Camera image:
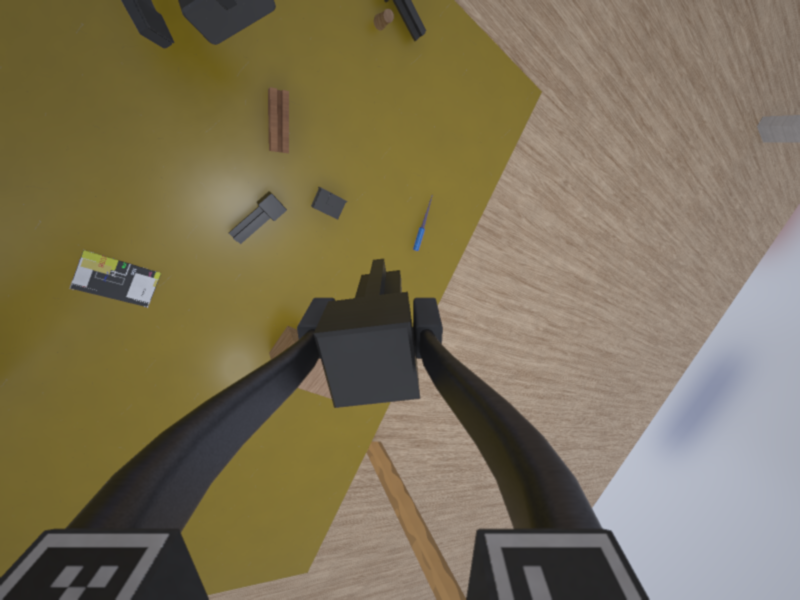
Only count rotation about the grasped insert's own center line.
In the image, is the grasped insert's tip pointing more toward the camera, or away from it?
away
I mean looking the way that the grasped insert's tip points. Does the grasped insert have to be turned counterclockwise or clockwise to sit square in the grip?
clockwise
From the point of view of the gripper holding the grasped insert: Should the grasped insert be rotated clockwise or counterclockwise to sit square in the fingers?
clockwise
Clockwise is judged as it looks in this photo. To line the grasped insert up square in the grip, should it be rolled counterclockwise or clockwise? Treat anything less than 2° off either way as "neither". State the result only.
clockwise
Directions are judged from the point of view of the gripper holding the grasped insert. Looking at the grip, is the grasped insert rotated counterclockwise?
yes
